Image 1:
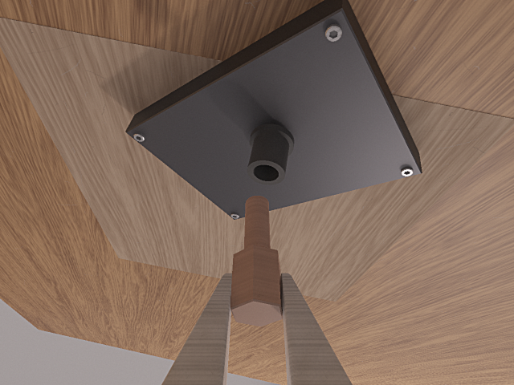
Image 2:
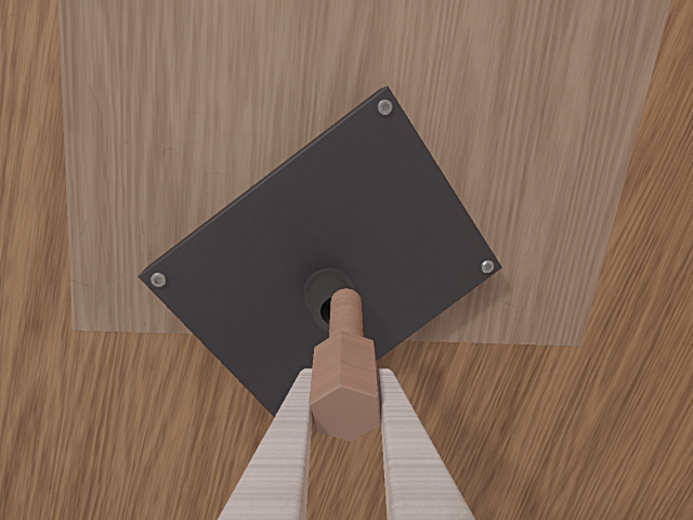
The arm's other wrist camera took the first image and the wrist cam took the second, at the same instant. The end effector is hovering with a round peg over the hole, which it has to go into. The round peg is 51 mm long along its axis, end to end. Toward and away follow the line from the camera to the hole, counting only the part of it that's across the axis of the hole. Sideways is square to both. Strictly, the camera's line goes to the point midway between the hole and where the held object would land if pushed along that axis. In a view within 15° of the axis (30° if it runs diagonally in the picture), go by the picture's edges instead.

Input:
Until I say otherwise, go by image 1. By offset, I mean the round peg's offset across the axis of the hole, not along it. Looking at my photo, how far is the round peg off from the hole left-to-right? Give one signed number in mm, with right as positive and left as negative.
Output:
-1.2 mm
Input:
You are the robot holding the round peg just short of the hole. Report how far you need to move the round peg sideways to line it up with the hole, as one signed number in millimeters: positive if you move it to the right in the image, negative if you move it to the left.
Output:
+1.2 mm
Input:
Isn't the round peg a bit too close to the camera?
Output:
No
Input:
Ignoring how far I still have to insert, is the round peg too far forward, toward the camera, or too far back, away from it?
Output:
It's too far back.
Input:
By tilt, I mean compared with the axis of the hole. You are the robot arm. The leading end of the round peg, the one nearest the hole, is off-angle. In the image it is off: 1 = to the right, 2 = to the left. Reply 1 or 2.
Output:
2
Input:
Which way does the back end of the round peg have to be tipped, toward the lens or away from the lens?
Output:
Away from the lens
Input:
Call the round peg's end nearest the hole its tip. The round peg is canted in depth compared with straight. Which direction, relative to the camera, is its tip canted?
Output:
Away from the camera
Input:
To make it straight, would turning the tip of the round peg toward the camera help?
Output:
Yes
